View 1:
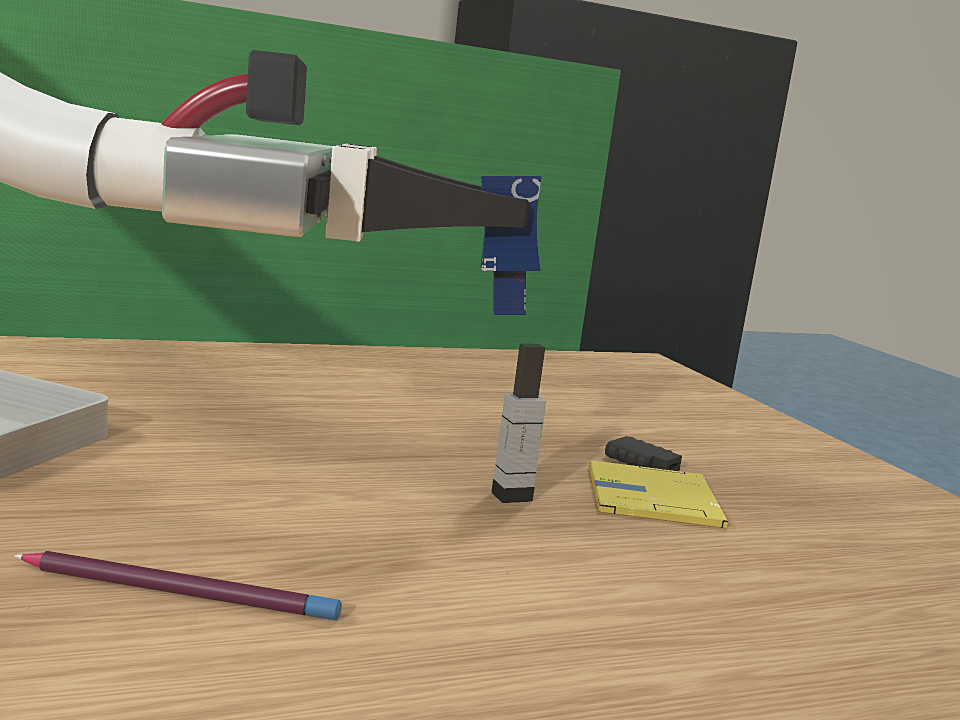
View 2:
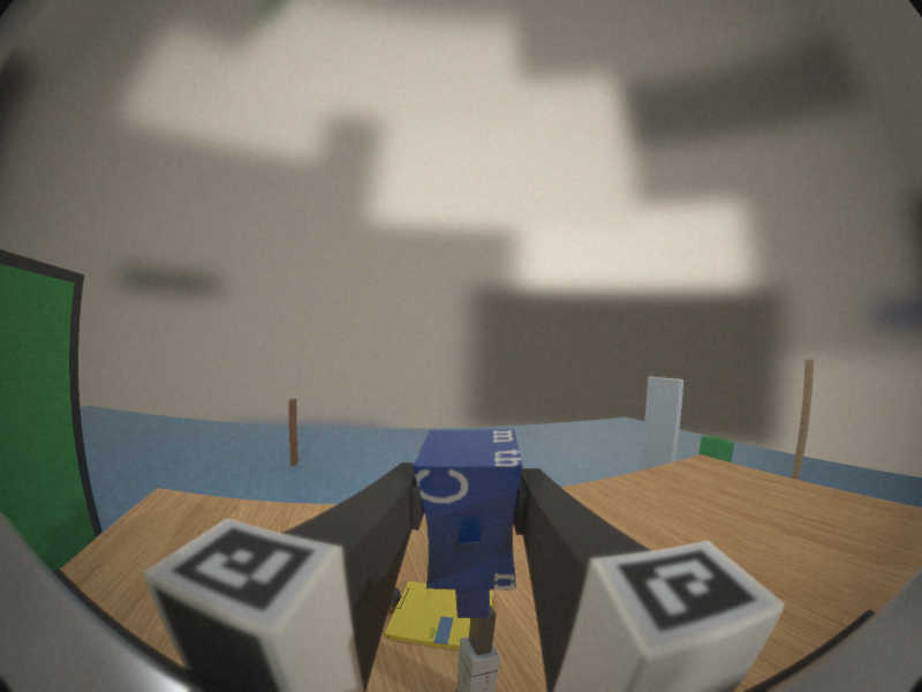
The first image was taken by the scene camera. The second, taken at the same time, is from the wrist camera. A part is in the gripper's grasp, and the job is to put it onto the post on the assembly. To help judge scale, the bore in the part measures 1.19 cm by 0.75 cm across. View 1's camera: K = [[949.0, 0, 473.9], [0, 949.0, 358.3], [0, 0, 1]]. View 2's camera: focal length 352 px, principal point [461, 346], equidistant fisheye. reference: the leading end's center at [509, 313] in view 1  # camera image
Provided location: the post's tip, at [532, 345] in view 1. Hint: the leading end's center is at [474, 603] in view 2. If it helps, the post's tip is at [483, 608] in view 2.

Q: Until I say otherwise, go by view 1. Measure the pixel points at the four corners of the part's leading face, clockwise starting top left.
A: [493, 312], [524, 312], [526, 315], [493, 315]
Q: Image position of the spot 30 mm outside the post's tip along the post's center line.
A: [540, 289]
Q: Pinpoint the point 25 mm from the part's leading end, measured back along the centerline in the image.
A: [509, 265]
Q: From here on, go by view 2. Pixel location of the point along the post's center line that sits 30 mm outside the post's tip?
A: [488, 556]
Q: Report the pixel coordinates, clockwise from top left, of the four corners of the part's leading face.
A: [459, 589], [489, 590], [489, 618], [456, 618]
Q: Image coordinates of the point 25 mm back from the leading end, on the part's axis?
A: [472, 559]
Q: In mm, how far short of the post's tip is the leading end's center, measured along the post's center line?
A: 14 mm
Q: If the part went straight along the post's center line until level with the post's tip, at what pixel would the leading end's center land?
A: [472, 627]
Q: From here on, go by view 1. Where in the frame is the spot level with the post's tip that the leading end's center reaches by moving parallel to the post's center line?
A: [505, 340]
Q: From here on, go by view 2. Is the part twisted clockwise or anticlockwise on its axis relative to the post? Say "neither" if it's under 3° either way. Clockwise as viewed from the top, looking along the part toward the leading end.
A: Clockwise
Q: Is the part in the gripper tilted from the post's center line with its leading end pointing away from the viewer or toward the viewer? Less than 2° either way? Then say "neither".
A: Away
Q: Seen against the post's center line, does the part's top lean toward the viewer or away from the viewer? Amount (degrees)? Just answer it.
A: 7° toward
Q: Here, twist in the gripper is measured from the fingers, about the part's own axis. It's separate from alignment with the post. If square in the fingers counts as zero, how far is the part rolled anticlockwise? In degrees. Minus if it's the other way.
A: -1
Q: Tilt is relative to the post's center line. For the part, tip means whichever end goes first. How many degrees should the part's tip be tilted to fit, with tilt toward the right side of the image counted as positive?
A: -4°
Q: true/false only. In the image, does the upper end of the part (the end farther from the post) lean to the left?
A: true
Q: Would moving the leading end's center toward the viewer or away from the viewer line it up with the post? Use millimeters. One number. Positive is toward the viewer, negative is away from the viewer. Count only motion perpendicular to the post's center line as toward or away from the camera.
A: -14
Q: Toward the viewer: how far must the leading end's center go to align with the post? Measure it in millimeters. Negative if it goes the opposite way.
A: -14
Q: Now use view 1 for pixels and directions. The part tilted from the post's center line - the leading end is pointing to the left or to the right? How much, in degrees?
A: 7° right
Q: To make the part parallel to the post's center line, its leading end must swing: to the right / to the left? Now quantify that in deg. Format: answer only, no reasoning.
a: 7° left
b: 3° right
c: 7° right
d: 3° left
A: a
